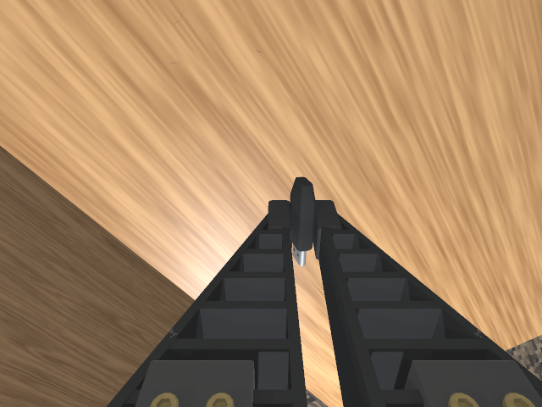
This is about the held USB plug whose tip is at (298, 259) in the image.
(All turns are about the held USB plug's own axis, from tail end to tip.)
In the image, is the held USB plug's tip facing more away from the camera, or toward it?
Away

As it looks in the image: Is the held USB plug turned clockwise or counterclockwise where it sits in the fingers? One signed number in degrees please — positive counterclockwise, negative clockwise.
+17

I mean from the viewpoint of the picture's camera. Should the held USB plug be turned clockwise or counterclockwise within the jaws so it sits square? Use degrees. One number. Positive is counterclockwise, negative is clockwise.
-17
